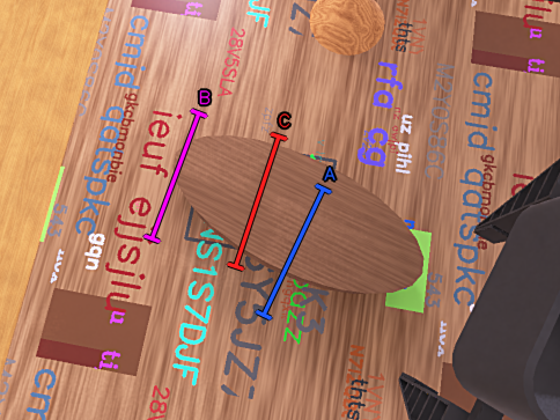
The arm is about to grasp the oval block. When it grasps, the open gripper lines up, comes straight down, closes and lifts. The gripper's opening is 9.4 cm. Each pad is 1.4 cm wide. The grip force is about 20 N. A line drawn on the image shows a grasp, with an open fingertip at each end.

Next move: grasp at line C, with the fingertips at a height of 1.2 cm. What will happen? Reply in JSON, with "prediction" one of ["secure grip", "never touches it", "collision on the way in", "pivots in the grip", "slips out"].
{"prediction": "secure grip"}
